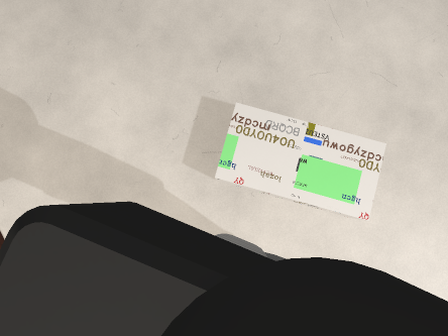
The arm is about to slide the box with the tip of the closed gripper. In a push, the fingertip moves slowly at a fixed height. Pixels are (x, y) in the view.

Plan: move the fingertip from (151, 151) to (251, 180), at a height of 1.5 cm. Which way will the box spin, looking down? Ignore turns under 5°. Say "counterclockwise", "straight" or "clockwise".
counterclockwise

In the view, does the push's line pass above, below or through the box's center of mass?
Below it

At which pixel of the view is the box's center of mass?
(295, 162)
